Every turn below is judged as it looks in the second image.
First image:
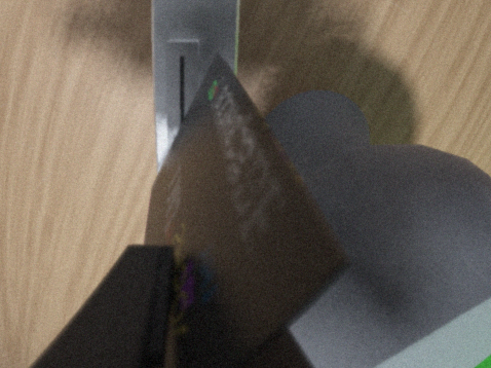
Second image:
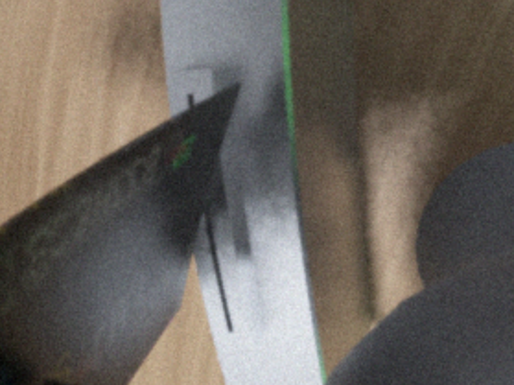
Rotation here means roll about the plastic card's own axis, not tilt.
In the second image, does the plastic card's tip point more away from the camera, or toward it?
Away
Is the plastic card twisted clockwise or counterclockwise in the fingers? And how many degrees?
Clockwise, 25°
